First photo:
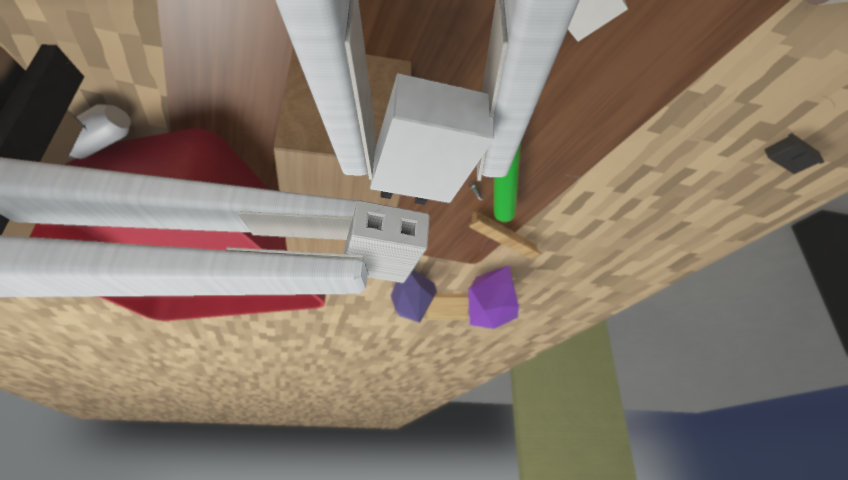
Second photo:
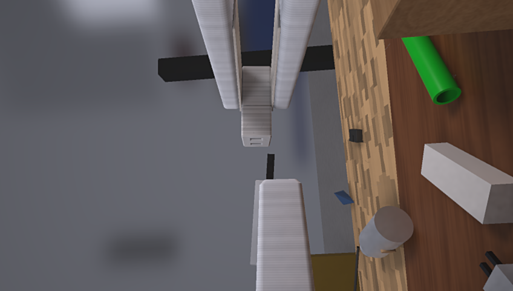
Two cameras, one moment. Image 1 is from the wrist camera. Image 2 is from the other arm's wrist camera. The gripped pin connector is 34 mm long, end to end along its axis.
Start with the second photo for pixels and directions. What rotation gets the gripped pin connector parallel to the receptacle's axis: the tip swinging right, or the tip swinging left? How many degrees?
Left, 4 degrees
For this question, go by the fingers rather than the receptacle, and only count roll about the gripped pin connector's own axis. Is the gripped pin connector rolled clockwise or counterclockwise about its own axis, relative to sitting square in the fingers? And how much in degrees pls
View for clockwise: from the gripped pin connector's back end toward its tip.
Clockwise, 3 degrees
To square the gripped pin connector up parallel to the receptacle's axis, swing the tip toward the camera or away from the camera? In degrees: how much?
Toward, 1 degree
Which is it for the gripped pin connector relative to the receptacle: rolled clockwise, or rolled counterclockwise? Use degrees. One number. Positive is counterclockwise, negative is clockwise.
+2
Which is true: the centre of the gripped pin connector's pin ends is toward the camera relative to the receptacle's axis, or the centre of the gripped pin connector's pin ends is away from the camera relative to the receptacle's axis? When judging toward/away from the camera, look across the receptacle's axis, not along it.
Away
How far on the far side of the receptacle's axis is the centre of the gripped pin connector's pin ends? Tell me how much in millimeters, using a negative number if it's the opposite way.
+1.2
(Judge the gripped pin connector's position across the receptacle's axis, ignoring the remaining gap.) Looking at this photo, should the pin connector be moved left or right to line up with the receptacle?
It should be moved left.
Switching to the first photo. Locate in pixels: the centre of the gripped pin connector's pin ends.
(403, 196)
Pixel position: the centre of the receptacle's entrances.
(392, 224)
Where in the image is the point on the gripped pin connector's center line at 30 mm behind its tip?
(439, 119)
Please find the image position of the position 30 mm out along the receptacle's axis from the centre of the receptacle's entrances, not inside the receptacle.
(426, 149)
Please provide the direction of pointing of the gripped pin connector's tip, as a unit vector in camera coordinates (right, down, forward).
[-0.25, 0.35, 0.90]
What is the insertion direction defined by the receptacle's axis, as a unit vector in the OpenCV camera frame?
[-0.26, 0.41, 0.87]
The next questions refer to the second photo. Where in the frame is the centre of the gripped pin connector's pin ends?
(270, 156)
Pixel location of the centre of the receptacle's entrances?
(256, 142)
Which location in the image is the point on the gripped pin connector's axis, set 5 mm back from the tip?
(270, 170)
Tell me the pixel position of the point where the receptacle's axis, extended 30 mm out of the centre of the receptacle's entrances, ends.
(256, 232)
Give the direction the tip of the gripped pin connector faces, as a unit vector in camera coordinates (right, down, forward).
[0.06, -0.98, 0.20]
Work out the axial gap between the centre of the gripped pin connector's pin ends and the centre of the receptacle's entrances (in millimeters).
4.9 mm
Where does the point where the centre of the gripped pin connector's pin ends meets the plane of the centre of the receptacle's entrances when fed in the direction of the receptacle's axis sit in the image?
(270, 142)
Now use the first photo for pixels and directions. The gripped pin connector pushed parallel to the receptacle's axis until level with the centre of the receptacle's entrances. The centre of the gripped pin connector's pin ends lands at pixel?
(398, 206)
